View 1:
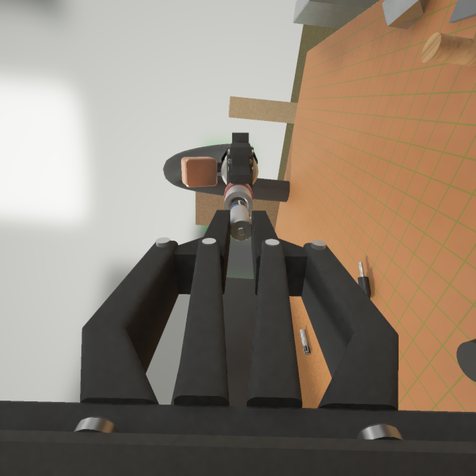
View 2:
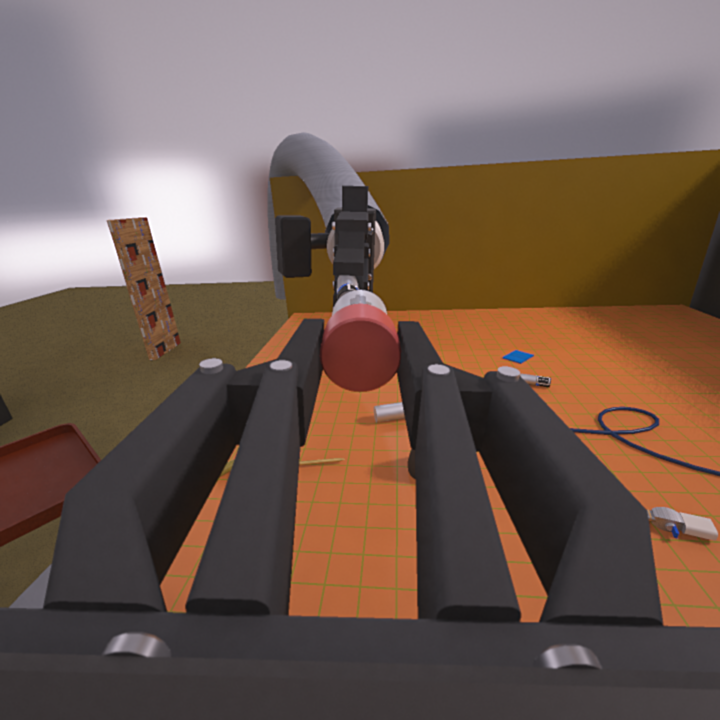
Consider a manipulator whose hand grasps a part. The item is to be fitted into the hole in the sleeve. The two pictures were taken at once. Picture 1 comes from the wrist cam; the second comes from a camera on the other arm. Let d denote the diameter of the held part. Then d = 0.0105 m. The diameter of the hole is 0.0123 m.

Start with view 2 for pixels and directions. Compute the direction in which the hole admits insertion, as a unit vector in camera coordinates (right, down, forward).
[0.01, 0.42, -0.91]
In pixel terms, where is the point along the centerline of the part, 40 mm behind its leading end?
(347, 283)
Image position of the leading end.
(349, 301)
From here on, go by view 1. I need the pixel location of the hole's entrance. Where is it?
(238, 205)
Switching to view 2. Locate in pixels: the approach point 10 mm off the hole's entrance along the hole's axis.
(359, 309)
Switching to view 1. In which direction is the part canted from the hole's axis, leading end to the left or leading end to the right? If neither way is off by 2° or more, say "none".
none
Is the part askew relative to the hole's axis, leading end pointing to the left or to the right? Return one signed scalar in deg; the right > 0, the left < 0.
-1.5
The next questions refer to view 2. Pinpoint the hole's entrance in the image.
(359, 316)
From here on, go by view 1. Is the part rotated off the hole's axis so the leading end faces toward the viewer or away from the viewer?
Away
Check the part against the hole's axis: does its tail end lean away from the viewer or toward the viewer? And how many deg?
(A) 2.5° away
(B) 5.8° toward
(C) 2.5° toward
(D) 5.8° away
C
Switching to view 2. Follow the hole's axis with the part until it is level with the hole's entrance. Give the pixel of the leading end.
(348, 316)
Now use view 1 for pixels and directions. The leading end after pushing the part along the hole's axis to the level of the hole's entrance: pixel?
(238, 199)
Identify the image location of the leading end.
(238, 208)
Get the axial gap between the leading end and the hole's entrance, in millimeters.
21.2 mm
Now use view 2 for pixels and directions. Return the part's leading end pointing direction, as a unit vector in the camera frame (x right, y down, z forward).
[0.05, 0.39, -0.92]
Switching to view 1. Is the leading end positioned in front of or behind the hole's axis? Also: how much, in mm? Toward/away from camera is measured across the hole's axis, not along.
In front, 4.5 mm
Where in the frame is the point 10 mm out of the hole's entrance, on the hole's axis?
(238, 209)
